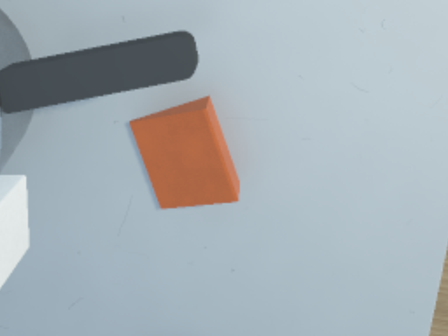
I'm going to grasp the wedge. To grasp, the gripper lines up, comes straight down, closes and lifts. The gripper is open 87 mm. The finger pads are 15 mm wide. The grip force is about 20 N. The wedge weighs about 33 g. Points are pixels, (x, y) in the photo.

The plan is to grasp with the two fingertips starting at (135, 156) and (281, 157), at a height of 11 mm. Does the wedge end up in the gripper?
No.
